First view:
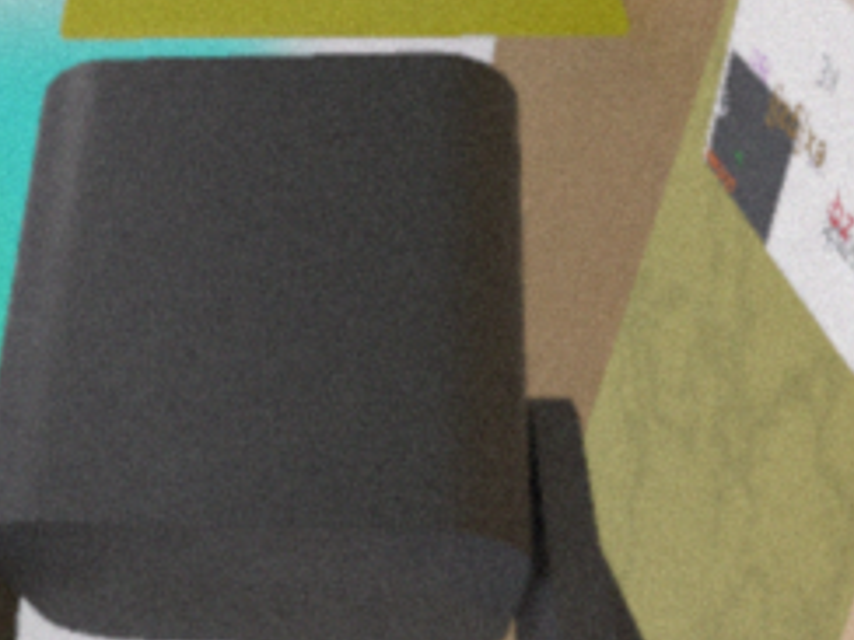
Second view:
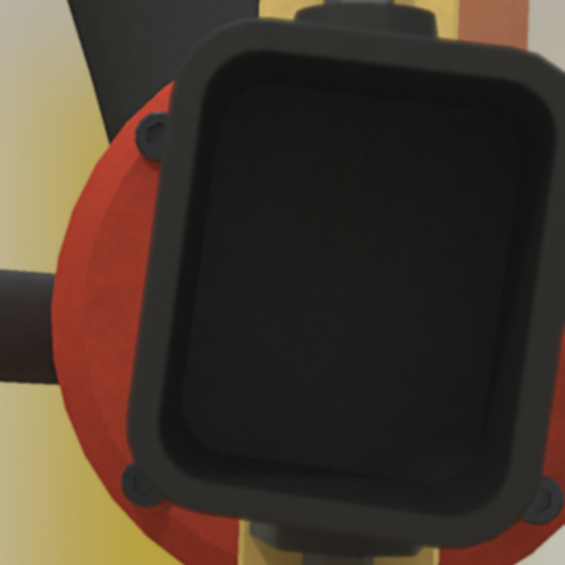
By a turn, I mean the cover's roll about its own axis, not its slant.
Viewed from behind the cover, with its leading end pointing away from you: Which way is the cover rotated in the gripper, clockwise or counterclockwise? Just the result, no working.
counterclockwise
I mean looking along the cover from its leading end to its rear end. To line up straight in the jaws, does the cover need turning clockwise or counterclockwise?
counterclockwise
